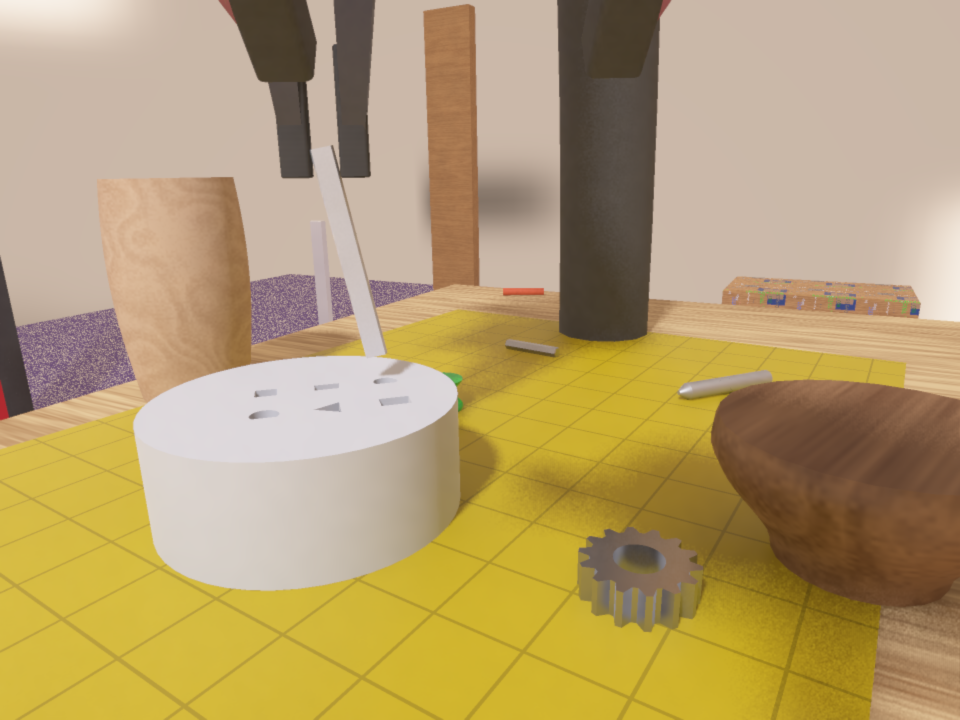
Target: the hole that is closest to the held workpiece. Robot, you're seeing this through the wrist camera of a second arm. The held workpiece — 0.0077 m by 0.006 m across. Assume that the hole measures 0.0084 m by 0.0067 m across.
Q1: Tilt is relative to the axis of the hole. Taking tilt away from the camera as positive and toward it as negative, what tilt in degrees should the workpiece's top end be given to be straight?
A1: +2°

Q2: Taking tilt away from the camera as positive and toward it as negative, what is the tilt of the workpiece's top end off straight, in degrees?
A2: -2°

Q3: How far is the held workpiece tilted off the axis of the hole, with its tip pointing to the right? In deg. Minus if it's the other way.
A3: 11

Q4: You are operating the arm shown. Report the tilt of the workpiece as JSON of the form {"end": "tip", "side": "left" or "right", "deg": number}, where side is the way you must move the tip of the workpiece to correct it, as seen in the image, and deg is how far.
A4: {"end": "tip", "side": "left", "deg": 11}

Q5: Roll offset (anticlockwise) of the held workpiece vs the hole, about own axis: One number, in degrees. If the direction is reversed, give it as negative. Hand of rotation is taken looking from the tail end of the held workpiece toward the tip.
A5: -9

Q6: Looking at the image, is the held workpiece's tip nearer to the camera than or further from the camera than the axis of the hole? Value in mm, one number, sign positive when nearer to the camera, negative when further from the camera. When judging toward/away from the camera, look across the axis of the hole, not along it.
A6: -1
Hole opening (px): [385, 380]
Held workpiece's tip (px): [376, 354]
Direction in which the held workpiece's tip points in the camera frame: [0.20, 0.92, 0.33]
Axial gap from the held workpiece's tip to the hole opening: 10 mm
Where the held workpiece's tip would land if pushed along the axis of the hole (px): [378, 380]
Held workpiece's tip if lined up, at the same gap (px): [383, 355]
